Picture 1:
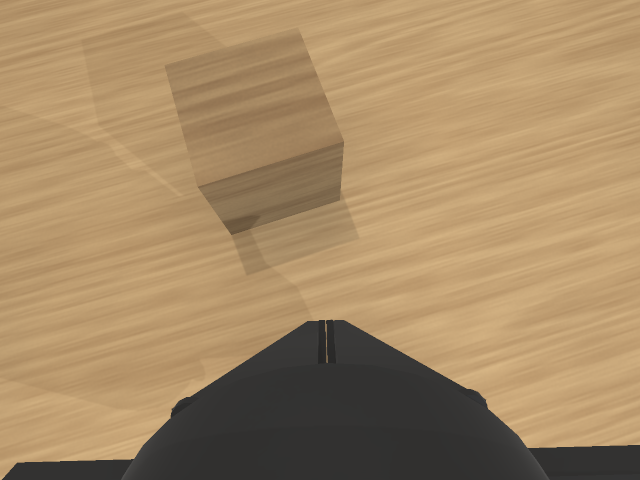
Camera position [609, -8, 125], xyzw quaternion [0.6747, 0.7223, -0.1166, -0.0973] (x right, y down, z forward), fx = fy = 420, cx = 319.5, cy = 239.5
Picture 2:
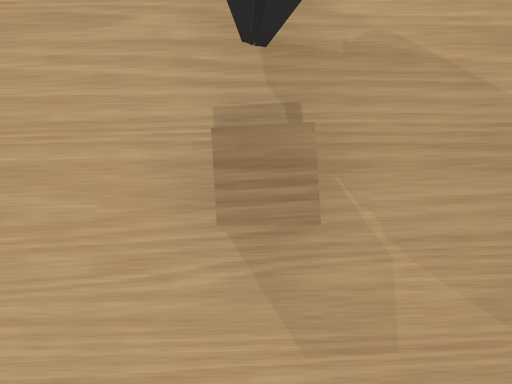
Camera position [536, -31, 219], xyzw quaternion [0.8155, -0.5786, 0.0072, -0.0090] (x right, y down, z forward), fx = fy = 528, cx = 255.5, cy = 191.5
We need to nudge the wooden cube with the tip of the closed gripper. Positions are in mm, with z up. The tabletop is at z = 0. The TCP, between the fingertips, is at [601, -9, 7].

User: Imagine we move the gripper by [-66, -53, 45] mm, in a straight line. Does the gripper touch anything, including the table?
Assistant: Yes
